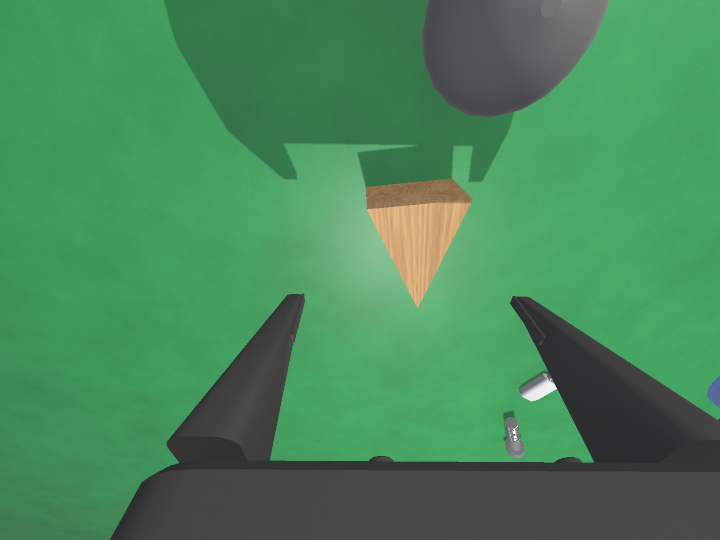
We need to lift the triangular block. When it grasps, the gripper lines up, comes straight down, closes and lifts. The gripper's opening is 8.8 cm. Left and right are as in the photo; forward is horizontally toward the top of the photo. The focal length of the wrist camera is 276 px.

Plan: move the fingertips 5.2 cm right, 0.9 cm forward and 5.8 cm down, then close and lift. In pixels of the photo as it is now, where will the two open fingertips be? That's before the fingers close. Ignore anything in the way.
(408, 222) and (558, 224)

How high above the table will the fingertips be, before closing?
0.7 cm

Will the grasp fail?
Yes

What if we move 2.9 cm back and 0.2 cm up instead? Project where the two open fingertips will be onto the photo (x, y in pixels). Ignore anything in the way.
(310, 348) and (494, 350)

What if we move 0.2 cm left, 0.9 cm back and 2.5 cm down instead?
(311, 280) and (480, 282)

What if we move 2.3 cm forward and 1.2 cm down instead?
(303, 236) and (514, 239)

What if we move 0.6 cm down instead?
(307, 289) and (505, 291)

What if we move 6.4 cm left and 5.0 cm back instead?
(192, 371) and (360, 372)

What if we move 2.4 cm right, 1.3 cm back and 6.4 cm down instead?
(360, 249) and (497, 251)

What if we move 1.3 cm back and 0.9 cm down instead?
(311, 306) and (493, 308)
